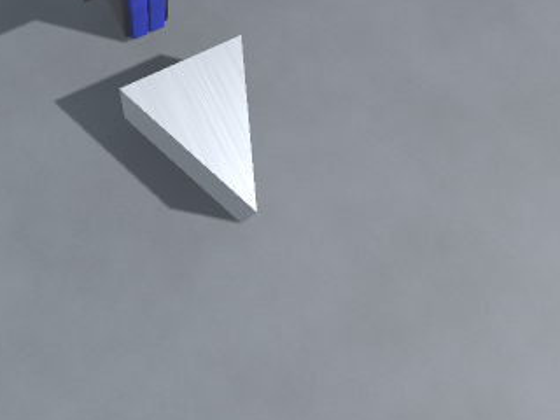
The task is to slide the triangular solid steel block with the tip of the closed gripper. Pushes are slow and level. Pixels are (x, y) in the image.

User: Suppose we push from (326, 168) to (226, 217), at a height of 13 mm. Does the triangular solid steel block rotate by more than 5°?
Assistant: Yes
